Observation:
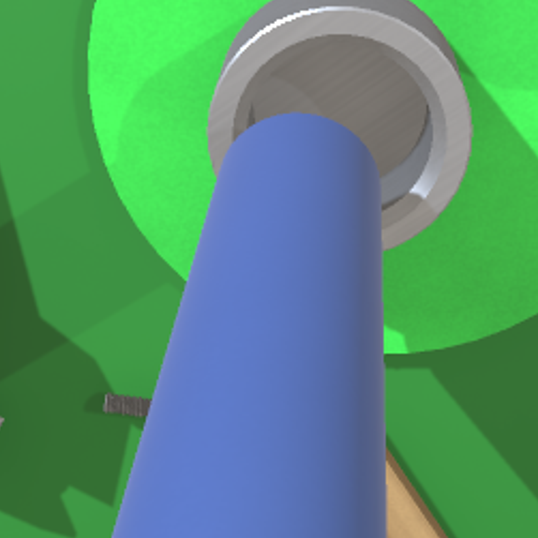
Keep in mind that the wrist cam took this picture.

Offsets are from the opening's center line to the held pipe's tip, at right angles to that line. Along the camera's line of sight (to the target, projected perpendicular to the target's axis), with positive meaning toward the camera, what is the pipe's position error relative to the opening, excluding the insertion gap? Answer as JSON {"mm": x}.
{"mm": -5.1}

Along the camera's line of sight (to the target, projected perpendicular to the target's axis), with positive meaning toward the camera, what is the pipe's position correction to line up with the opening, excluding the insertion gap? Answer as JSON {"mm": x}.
{"mm": 5.1}

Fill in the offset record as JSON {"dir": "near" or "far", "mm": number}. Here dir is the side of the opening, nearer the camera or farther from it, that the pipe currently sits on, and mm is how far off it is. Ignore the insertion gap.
{"dir": "far", "mm": 5.1}

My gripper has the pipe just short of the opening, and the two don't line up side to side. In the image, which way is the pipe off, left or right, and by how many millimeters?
Left, 5.6 mm

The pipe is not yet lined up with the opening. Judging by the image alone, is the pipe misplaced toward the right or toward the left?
Toward the left
